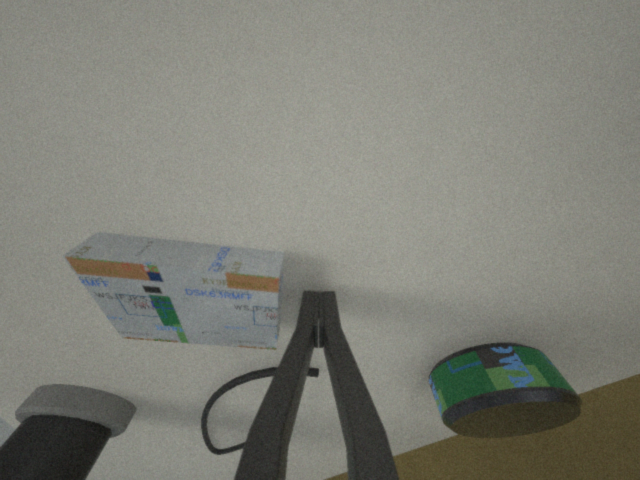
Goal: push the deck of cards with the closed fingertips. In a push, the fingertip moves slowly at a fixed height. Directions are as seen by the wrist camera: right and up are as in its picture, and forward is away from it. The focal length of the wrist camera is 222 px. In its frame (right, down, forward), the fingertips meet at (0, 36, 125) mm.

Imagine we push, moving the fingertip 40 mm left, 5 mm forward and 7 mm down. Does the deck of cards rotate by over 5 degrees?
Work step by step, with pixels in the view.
The push goes from (319, 303) to (251, 312).
In the view, it goes mostly left.
The center of mass is at (197, 298). Projected to the push's height, it's at (201, 291).
The push's line passes below the center of mass.
Pushing left, below the center of mass, turns it clockwise.
Answer: Yes

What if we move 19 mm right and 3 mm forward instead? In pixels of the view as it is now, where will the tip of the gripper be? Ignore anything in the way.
(351, 301)
